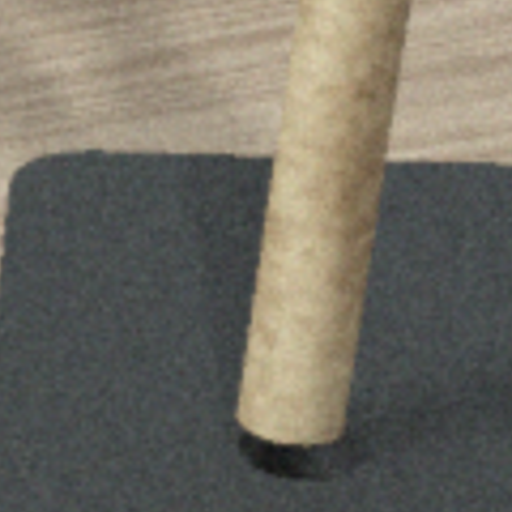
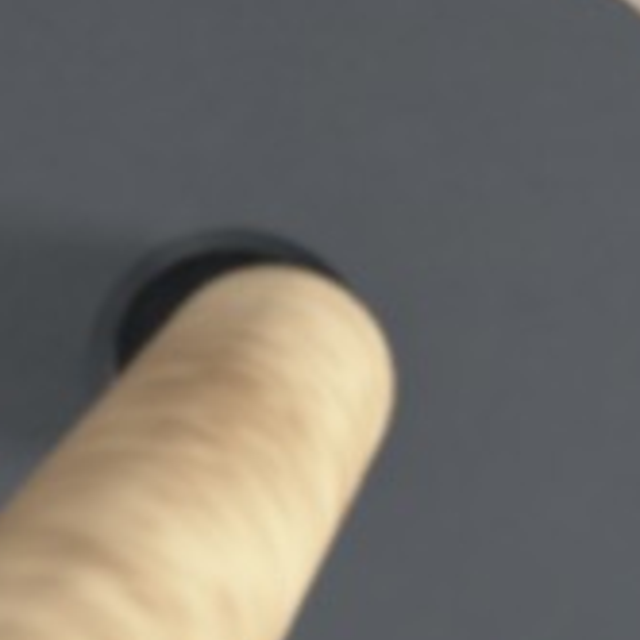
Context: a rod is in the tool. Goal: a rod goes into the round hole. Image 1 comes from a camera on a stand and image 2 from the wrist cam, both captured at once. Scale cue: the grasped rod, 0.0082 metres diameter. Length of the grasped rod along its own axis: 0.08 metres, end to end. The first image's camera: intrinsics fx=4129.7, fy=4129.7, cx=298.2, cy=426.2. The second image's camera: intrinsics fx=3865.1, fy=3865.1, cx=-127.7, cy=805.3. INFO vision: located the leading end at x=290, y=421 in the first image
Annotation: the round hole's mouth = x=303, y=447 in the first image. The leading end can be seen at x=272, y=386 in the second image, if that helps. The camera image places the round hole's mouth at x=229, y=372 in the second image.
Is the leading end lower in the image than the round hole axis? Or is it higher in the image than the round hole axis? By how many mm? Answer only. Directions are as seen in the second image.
0.0 mm
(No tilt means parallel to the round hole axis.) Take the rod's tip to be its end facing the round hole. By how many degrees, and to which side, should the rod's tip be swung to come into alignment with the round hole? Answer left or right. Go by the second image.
7 degrees, left
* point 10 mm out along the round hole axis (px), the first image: x=309, y=333
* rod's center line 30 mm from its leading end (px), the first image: x=346, y=55
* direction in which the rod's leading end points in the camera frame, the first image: [-0.14, 0.90, 0.42]
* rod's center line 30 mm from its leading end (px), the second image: x=140, y=580
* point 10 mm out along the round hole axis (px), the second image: x=226, y=426
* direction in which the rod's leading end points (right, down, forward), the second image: [0.22, -0.28, 0.94]
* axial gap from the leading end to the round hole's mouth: 2.8 mm
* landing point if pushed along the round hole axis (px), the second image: x=271, y=372
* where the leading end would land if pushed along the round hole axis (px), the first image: x=288, y=453
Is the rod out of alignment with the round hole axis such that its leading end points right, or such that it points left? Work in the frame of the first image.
left
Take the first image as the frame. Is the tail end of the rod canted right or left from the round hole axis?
right
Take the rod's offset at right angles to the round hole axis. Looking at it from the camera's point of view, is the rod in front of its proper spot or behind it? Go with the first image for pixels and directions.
front
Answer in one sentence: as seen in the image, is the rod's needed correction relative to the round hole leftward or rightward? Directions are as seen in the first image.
Its needed correction is rightward.
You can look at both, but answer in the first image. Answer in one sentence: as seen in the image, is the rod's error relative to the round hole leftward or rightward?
Its error is leftward.
